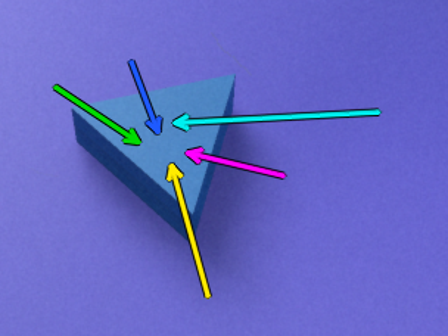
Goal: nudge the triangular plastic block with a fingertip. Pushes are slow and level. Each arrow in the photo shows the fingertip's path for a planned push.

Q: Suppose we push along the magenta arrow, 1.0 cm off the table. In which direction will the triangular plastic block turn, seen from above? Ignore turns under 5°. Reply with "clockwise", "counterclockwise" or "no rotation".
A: no rotation
